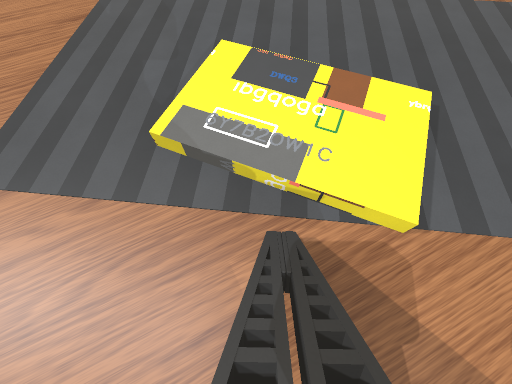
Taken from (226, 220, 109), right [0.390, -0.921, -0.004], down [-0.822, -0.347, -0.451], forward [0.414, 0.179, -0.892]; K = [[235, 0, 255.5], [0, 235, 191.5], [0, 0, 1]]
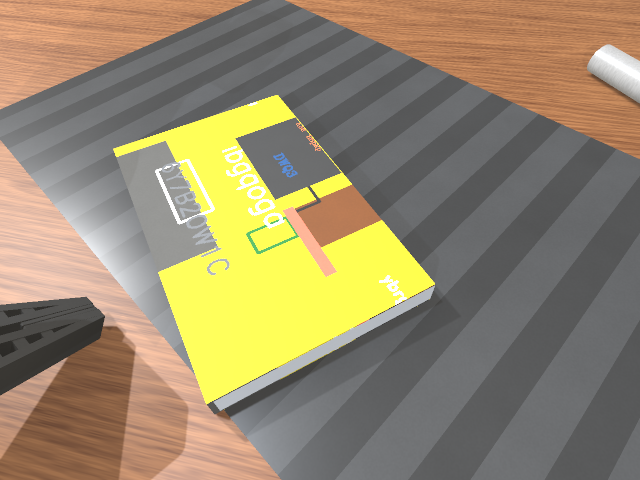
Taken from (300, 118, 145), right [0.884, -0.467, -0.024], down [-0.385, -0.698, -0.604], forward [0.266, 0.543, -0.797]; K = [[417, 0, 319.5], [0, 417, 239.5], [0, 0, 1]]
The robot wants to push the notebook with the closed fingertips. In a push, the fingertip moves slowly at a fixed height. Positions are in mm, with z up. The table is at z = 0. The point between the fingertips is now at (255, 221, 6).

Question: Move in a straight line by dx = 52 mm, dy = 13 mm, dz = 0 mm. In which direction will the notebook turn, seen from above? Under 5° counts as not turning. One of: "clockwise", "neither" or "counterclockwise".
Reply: neither

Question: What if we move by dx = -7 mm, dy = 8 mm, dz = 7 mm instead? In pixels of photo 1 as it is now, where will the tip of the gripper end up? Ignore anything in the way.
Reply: (257, 244)
